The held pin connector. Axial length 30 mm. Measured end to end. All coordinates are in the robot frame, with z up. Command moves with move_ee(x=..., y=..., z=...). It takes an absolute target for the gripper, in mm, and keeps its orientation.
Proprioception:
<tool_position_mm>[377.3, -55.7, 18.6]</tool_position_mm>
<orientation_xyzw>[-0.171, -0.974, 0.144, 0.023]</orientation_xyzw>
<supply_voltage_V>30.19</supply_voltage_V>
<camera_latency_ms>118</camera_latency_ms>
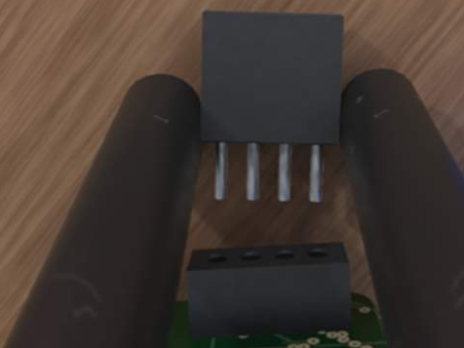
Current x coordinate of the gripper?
377.3 mm
